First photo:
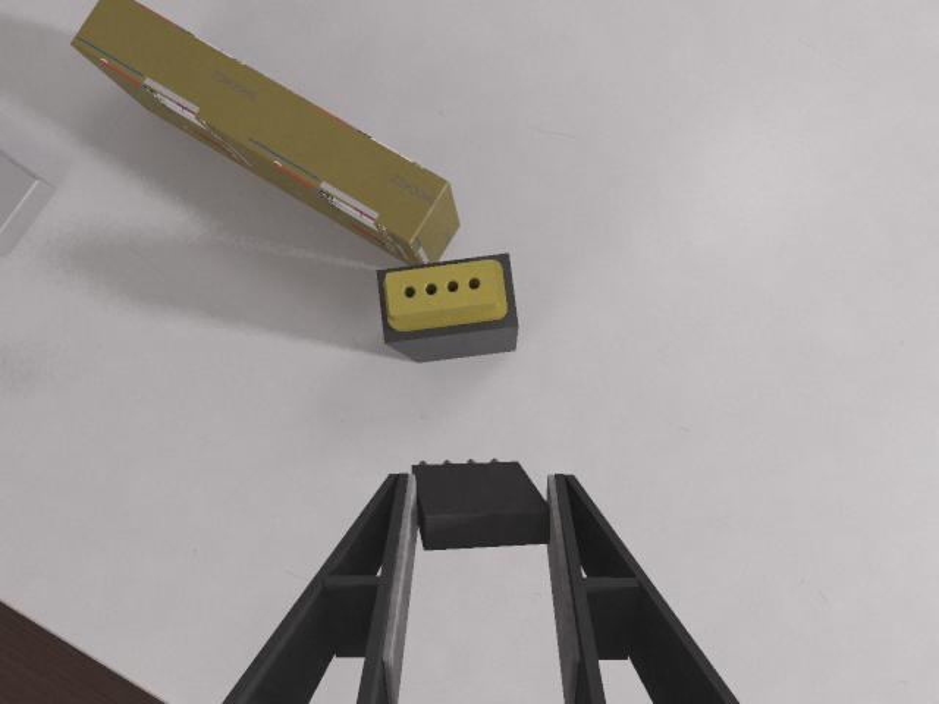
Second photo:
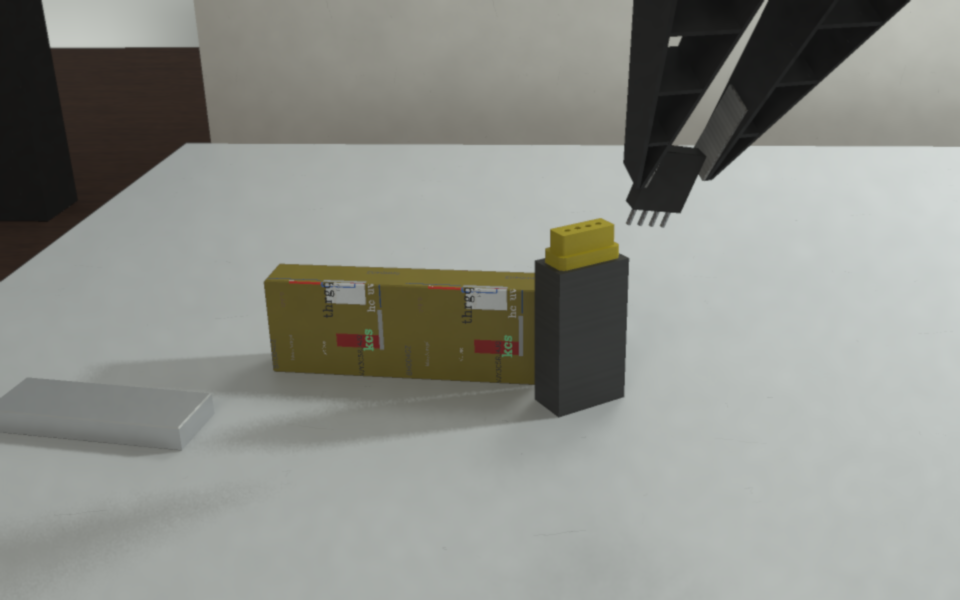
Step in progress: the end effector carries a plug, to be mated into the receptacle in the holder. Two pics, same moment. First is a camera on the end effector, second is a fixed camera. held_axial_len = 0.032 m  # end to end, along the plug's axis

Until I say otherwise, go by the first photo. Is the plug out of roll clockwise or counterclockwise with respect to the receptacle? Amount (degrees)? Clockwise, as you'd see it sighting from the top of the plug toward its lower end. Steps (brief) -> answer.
Across its lower end, its midline runs from (418, 465) to (498, 462)
Matched to the receptacle, that would run from (418, 470) to (498, 457)
So it's rolled about 7° clockwise
=> 7° clockwise
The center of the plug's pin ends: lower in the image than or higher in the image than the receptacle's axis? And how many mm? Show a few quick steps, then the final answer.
Lower end at (458, 464), receptacle at (441, 287)
Gap along the axis ≈ 12.4 mm
Pushed straight in, it lands at (462, 460)
Its miss has a component of 172.9 px down in the image
Scale that way ≈ 4.33 px/mm
Offset = 172.9 / 4.33 = 39.9 mm
=> 39.9 mm lower
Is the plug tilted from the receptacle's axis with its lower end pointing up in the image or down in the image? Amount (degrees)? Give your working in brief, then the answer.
Lower end at (458, 464)
30 mm back along its center line: (486, 525)
If it were straight, that would be at (446, 476)
The difference has a component of 49.8 px down in the image
At about 6.09 px/mm, that's 49.8 / 6.09 = 8.2 mm
Its top leans asin(8.2 / 30) = 16° that way, so its lower end points up in the image
=> 16° up
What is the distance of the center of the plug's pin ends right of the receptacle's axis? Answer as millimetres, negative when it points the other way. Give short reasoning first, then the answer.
Lower end at (458, 464), receptacle at (441, 287)
Gap along the axis ≈ 12.4 mm
Pushed straight in, it lands at (462, 460)
Its miss has a component of 21.8 px right
Scale that way ≈ 4.33 px/mm
Offset = 21.8 / 4.33 = 5.0 mm
=> +5.0
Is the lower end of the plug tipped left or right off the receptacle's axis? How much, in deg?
13° left
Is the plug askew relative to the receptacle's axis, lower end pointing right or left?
Left
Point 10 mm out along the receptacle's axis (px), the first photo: (437, 279)
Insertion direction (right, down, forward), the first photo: [0.06, 0.09, 0.99]
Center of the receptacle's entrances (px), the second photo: (582, 226)
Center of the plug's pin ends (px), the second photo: (645, 225)
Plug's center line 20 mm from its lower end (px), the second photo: (665, 178)
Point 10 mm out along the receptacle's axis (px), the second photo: (582, 203)
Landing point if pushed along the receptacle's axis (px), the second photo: (643, 256)
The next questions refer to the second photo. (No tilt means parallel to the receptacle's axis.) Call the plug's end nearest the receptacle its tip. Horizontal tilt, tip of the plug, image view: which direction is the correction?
Right
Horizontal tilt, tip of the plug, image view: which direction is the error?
Left
